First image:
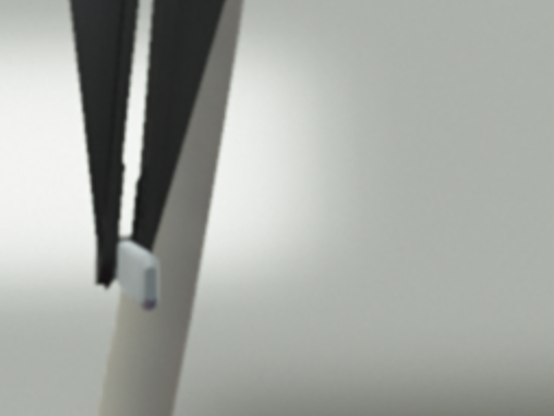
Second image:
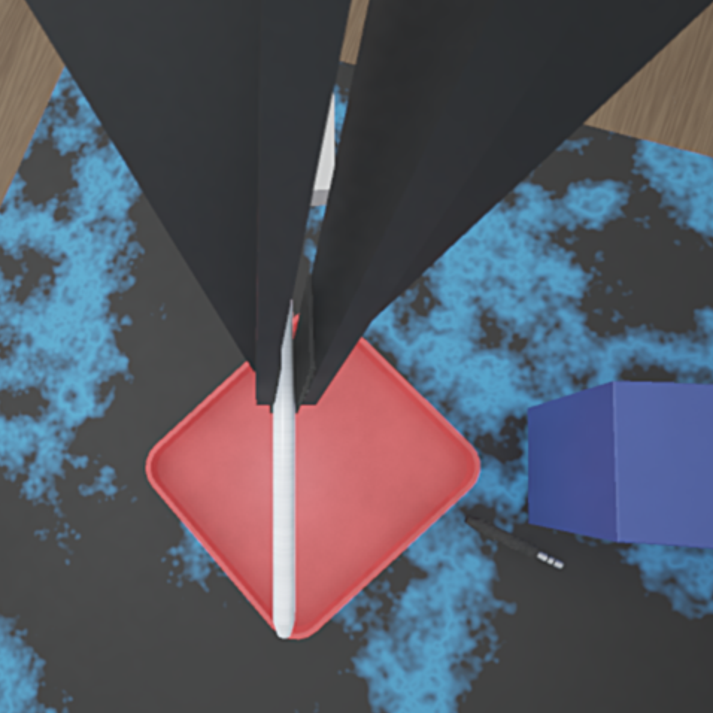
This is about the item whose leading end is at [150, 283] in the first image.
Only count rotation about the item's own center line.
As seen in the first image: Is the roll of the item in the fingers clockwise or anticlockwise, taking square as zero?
anticlockwise
